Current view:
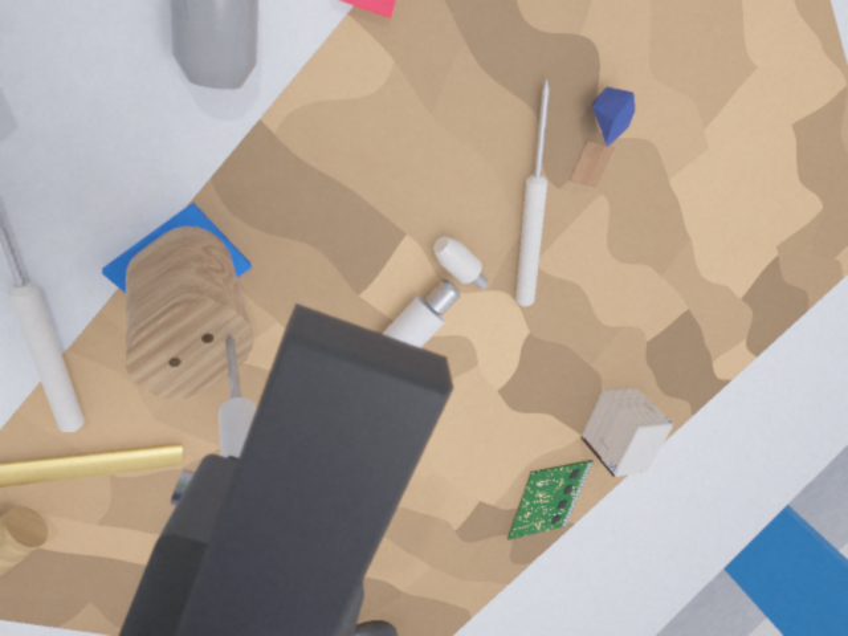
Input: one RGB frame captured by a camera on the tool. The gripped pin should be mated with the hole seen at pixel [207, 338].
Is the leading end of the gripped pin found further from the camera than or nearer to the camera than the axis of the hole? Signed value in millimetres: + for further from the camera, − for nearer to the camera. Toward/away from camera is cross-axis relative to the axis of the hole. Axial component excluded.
-1

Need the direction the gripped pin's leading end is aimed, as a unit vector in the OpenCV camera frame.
[-0.32, -0.43, 0.84]

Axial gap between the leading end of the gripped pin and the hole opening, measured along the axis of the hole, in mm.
1 mm

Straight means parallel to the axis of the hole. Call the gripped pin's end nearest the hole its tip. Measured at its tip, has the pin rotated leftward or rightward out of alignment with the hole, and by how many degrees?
Rightward, 3°

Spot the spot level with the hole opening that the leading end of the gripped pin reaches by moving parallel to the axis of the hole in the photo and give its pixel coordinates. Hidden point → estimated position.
(228, 332)

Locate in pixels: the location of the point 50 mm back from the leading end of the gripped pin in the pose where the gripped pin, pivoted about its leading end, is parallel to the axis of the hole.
(257, 455)

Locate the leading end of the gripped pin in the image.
(229, 334)

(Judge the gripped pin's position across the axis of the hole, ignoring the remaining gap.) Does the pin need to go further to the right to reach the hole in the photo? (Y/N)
N

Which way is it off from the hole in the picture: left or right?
Right

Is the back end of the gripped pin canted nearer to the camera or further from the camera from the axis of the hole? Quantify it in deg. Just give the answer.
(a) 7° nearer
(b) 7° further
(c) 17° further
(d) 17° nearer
a

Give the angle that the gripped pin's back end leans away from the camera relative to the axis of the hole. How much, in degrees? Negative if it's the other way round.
-7
